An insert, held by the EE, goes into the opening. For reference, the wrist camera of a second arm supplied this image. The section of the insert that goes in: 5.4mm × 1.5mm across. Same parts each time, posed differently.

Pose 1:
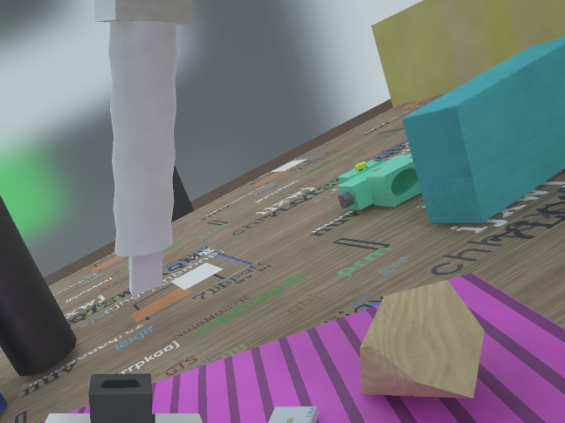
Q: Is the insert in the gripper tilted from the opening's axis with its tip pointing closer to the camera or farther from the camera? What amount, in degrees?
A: Farther, 2.4 degrees
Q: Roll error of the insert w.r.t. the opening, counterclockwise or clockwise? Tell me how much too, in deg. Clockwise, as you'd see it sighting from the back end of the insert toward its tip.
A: Counterclockwise, 38.4 degrees

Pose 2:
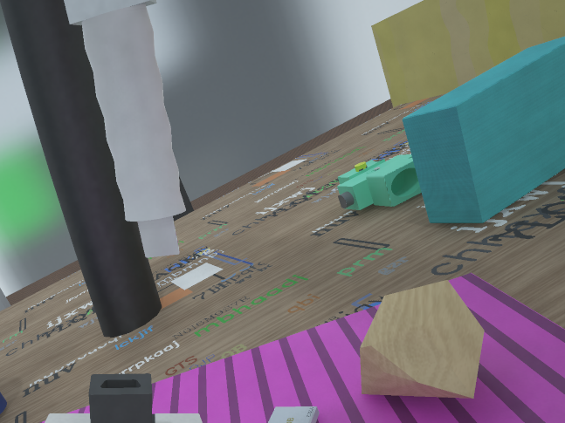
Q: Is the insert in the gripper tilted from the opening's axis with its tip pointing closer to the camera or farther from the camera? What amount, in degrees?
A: Closer, 0.2 degrees
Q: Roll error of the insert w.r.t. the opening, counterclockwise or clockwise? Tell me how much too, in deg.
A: Clockwise, 17.2 degrees
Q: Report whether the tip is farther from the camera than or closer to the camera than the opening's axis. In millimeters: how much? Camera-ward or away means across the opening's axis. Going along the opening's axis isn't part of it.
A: Farther, 7.4 mm

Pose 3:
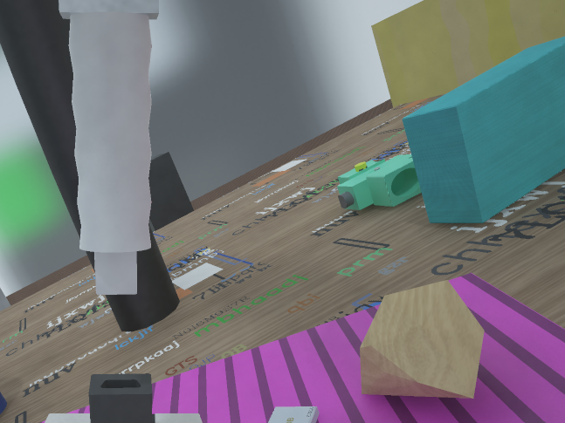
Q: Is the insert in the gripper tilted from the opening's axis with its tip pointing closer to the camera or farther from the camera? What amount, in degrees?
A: Closer, 3.4 degrees
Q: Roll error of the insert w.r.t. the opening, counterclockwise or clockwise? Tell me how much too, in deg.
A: Counterclockwise, 1.2 degrees
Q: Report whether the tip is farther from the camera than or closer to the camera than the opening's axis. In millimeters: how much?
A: Closer, 2.8 mm

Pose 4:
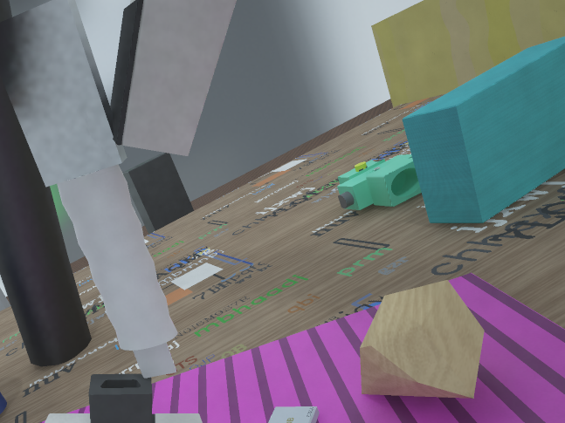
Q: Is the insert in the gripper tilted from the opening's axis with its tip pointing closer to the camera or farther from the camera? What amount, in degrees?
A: 0.0 degrees
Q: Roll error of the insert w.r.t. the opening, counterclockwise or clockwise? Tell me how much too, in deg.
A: Clockwise, 9.6 degrees
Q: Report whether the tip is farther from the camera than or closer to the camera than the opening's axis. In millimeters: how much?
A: Farther, 1.5 mm

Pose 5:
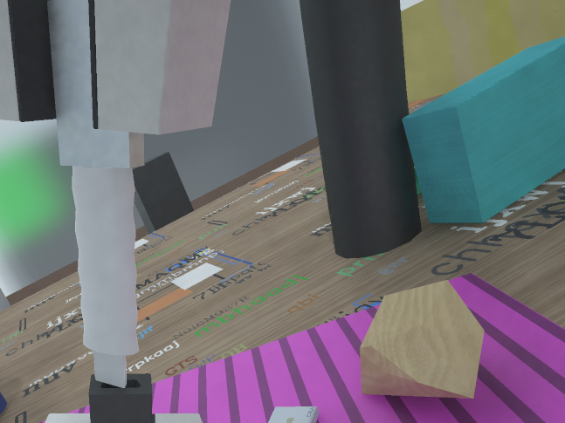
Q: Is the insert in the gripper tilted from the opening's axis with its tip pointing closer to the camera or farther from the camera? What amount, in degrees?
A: Closer, 3.0 degrees
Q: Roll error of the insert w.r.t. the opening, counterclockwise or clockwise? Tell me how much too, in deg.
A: Clockwise, 30.1 degrees
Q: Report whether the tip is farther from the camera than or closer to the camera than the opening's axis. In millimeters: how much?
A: Farther, 0.2 mm

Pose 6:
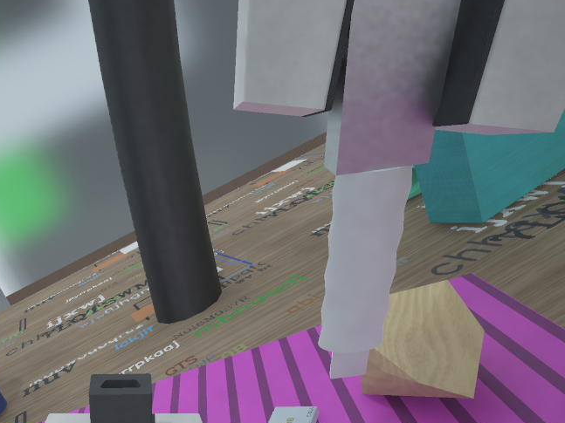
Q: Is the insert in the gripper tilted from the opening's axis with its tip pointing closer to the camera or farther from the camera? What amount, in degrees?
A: Farther, 9.1 degrees
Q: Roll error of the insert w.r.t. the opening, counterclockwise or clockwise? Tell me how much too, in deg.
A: Counterclockwise, 1.4 degrees
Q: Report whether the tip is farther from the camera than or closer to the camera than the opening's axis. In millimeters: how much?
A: Farther, 7.4 mm

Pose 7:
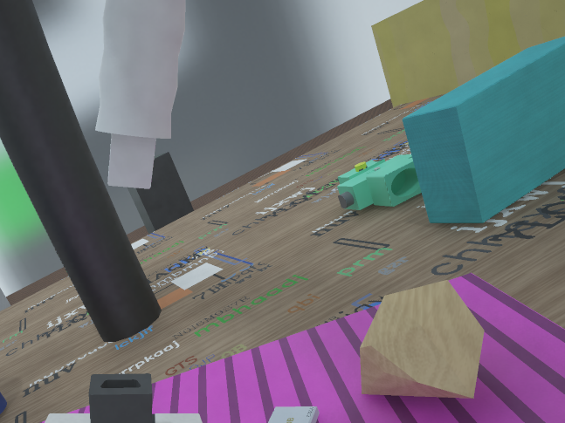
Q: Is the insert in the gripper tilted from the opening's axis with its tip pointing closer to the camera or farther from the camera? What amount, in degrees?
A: Closer, 0.1 degrees
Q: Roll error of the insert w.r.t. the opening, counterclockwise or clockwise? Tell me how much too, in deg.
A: Counterclockwise, 7.8 degrees
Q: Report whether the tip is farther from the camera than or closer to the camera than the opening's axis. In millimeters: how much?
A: Closer, 0.8 mm

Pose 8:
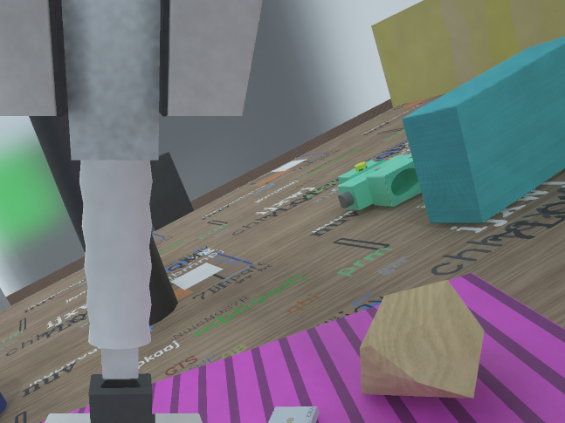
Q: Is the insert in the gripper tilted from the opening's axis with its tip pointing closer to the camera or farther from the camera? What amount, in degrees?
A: 0.0 degrees
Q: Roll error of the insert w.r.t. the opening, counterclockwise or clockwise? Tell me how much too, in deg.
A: 0.0 degrees
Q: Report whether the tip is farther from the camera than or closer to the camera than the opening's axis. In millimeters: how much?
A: 0.0 mm
